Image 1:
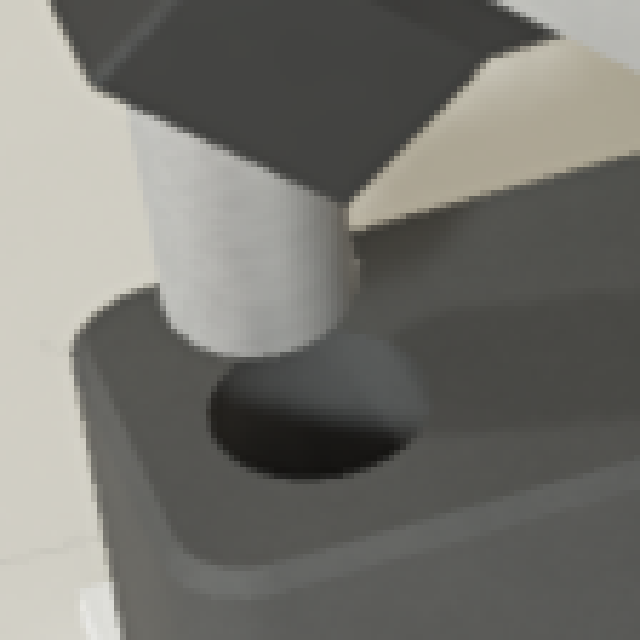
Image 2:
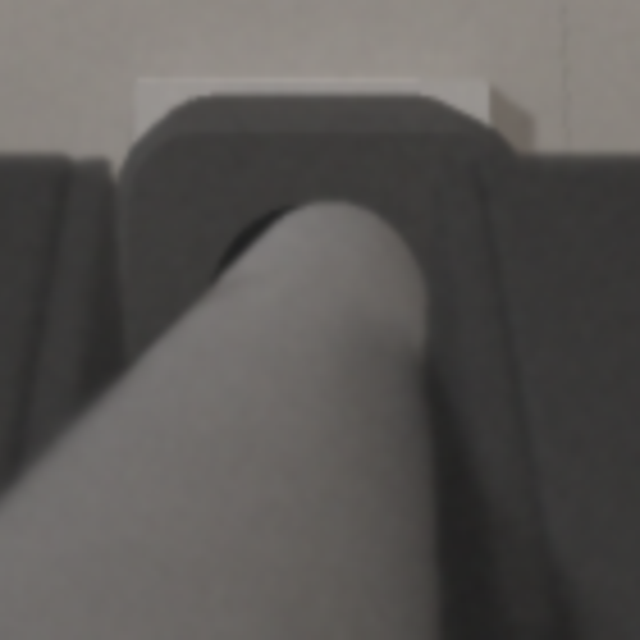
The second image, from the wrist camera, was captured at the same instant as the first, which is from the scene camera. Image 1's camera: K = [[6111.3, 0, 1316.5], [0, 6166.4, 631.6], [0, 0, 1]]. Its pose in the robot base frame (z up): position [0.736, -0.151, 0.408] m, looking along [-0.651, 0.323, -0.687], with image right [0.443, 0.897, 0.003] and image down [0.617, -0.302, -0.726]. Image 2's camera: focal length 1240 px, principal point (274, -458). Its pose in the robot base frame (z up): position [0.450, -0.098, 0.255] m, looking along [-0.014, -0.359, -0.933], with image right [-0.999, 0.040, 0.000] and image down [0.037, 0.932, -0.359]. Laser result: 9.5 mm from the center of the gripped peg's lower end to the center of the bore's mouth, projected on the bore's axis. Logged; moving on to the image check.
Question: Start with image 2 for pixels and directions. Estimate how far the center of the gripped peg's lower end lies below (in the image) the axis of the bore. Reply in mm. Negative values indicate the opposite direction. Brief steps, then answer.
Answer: Tip at (333, 308), bore at (305, 316)
Gap along the axis ≈ 9.5 mm
Pushed straight in, it lands at (327, 279)
Its miss has a component of 37.1 px toward the top of the picture
Scale that way ≈ 16.18 px/mm
Offset = 37.1 / 16.18 = 2.3 mm
Final answer: -2.3
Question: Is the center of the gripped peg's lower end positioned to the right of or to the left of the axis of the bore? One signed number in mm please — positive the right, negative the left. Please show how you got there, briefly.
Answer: Tip at (333, 308), bore at (305, 316)
Gap along the axis ≈ 9.5 mm
Pushed straight in, it lands at (327, 279)
Its miss has a component of 22.4 px to the right
Scale that way ≈ 14.05 px/mm
Offset = 22.4 / 14.05 = 1.6 mm
Final answer: 1.6
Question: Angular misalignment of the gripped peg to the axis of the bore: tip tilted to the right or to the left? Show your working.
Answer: Tip at (333, 308)
30 mm back along its center line: (287, 431)
If it were straight, that would be at (364, 464)
The difference has a component of 77.1 px to the left
At about 23.78 px/mm, that's 77.1 / 23.78 = 3.2 mm
Its tail end leans asin(3.2 / 30) = 6° that way, so its tip points to the right
Final answer: right
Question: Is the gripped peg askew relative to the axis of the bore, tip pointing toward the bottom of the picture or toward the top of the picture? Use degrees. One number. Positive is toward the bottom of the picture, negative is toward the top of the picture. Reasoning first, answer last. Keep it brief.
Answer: Tip at (333, 308)
30 mm back along its center line: (287, 431)
If it were straight, that would be at (364, 464)
The difference has a component of 31.6 px toward the top of the picture
At about 28.42 px/mm, that's 31.6 / 28.42 = 1.1 mm
Its tail end leans asin(1.1 / 30) = 2° that way, so its tip points toward the bottom of the picture
Final answer: 2
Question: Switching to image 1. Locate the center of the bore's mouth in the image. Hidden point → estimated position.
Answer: (319, 405)
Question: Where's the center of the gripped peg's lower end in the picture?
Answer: (259, 284)
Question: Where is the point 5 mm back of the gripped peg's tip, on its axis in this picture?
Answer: (250, 228)
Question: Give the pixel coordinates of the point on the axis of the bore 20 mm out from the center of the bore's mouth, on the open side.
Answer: (283, 156)
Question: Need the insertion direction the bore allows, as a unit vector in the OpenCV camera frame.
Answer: [0.00, 0.73, 0.69]
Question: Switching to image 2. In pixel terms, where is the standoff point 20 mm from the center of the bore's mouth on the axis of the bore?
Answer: (313, 396)
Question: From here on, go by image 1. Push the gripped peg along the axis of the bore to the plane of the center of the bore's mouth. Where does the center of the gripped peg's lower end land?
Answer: (277, 399)
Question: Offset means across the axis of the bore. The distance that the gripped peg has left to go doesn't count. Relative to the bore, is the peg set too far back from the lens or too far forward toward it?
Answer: Too far back from the lens, 1.1 mm.
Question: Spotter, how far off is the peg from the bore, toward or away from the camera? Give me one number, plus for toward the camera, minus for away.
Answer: -1.1 mm
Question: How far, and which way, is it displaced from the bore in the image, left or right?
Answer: 2.6 mm left
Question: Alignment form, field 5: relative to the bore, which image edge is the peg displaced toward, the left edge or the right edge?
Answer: Left edge
